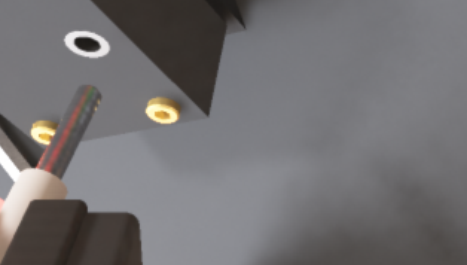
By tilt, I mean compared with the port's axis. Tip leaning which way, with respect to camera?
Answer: Away from the camera.
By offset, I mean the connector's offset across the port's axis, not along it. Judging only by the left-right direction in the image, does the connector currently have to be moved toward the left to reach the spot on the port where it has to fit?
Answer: Yes
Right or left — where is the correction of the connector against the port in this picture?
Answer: Left
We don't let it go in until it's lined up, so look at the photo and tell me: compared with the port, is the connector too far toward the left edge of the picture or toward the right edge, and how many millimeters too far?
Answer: Toward the right edge, 2.6 mm
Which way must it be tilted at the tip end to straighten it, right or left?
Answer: left
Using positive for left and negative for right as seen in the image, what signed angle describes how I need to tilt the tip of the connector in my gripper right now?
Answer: 9°
